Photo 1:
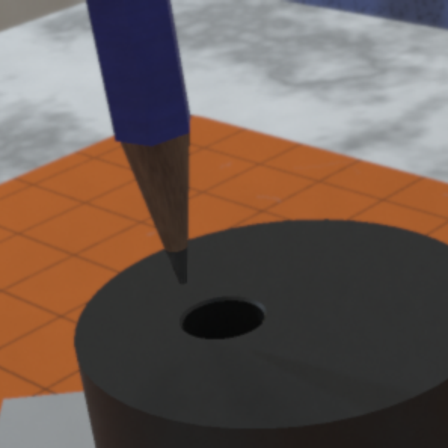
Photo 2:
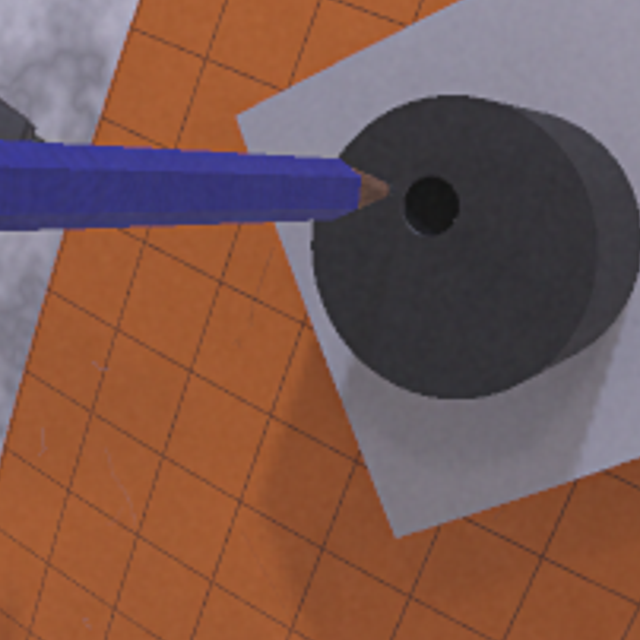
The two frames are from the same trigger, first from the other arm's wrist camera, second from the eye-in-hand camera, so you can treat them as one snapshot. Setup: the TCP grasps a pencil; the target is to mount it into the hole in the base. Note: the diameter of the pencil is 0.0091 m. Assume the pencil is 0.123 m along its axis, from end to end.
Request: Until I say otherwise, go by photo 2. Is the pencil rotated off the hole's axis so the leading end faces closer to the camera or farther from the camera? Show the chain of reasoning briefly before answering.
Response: Leading end at x=394, y=190
50 mm back along its center line: x=214, y=188
If it were straight, that would be at x=235, y=190
The difference has a component of 20.8 px farther from the camera
At about 6.87 px/mm, that's 20.8 / 6.87 = 3.0 mm
Its back end leans asin(3.0 / 50) = 3° that way, so its leading end points closer to the camera
Final answer: closer
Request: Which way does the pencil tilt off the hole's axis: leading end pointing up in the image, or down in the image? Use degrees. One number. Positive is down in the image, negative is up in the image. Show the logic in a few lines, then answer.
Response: Leading end at x=394, y=190
50 mm back along its center line: x=214, y=188
If it were straight, that would be at x=235, y=190
The difference has a component of 2.5 px up in the image
At about 8.09 px/mm, that's 2.5 / 8.09 = 0.3 mm
Its back end leans asin(0.3 / 50) = 0° that way
Final answer: 0
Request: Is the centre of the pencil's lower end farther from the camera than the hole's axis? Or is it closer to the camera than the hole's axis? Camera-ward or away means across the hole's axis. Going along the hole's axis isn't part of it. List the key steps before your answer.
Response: Photo 2: leading end at x=394, y=190, hole at x=429, y=206
Photo 1: leading end at x=182, y=282, hole at x=223, y=317
Let g be the gap along the axis, d the offset away from photo 2's camera, and s the offset downward in photo 2
s ≈ -2.8 mm
In photo 2 it looks 5.6 mm out along the axis: 0.36 g + 0.93 d + 0.02 s = 5.6
In photo 1 it looks 4.6 mm out along the axis: 0.88 g - 0.43 d - 0.21 s = 4.6
Solving: g = 6.3 mm, d = 3.6 mm
Final answer: farther
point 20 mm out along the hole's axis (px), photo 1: x=201, y=160
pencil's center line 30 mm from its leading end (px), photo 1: x=134, y=29
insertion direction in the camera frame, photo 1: [0.06, 0.84, 0.55]
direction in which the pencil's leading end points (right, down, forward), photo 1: [0.08, 0.80, 0.59]
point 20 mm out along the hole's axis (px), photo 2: x=381, y=208
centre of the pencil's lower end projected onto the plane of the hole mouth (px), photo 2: x=409, y=190
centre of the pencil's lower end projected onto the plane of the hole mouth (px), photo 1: x=190, y=329
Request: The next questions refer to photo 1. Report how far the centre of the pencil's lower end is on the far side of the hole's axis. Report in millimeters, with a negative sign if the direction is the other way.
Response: -2.0
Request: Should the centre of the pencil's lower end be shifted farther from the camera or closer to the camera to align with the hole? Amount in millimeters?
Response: farther, 2.0 mm
